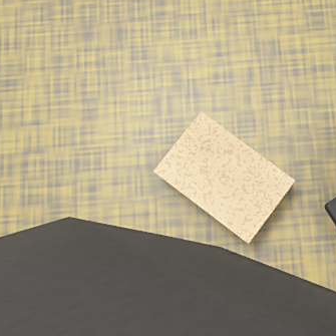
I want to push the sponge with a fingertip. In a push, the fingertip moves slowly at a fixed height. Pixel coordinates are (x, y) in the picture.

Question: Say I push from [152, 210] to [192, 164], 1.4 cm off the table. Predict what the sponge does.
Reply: It slides, and turns clockwise by about 35° (seen from above).
